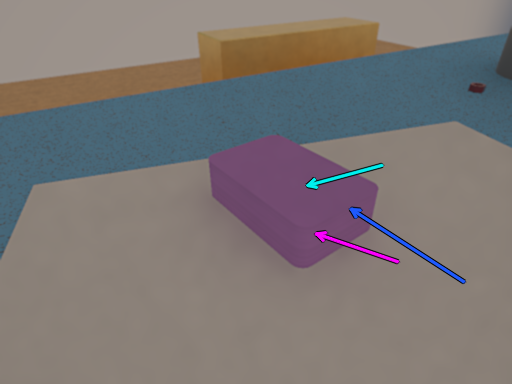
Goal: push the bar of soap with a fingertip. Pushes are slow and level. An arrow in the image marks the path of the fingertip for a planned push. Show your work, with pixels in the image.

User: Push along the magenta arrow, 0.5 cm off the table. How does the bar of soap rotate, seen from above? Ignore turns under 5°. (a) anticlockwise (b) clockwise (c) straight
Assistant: Center of mass: [286, 190]
Path: [397, 261] to [316, 233]
Looking along the push, its line passes 1.7 cm left of the center of mass.
Pushing on the left turns it clockwise.
Answer: b
